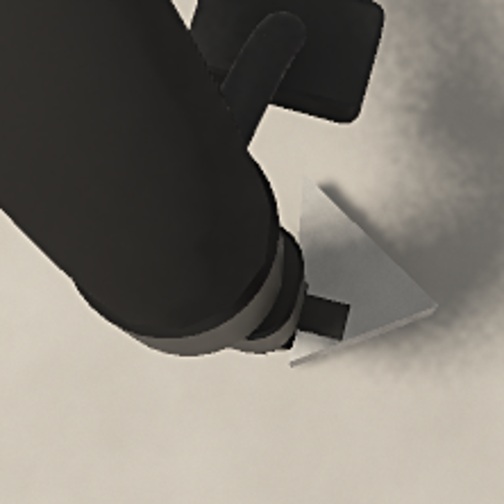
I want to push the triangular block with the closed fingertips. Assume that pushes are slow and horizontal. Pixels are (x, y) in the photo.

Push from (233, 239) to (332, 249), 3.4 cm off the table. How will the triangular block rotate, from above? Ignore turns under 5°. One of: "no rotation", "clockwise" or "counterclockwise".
clockwise
